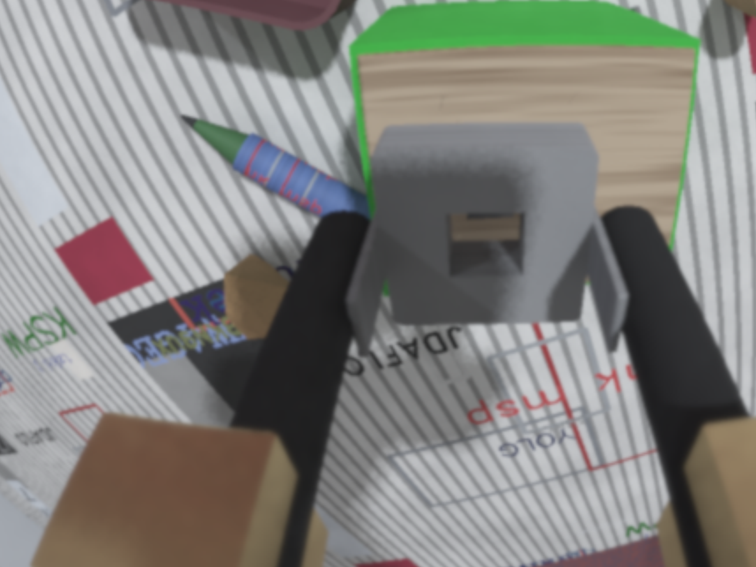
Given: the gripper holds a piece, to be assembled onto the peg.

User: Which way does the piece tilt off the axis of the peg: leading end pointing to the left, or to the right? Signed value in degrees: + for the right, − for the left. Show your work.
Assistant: Leading end at [485, 211]
10 mm back along its center line: [485, 240]
If it were straight, that would be at [488, 238]
The difference has a component of 3.0 px to the left
At about 5.81 px/mm, that's 3.0 / 5.81 = 0.5 mm
Its back end leans asin(0.5 / 10) = 3° that way, so its leading end points to the right
=> 3
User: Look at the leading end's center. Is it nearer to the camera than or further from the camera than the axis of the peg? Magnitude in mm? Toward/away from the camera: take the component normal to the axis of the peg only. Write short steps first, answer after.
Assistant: Leading end at [485, 211], peg at [490, 197]
Gap along the axis ≈ 2.9 mm
Pushed straight on, it lands at [484, 204]
Its miss has a component of 6.0 px further from the camera
Scale that way ≈ 4.61 px/mm
Offset = 6.0 / 4.61 = 1.3 mm
=> 1.3 mm further
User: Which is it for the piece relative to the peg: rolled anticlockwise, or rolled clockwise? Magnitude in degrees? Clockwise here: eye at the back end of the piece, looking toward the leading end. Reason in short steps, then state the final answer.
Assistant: Across its leading end, its midline runs from [391, 213] to [579, 210]
Matched to the peg, that would run from [391, 214] to [579, 208]
So it's rolled about 1° clockwise
=> 1° clockwise
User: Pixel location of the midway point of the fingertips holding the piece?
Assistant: [485, 229]
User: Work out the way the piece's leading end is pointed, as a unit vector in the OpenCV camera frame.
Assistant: [-0.03, -0.54, 0.84]
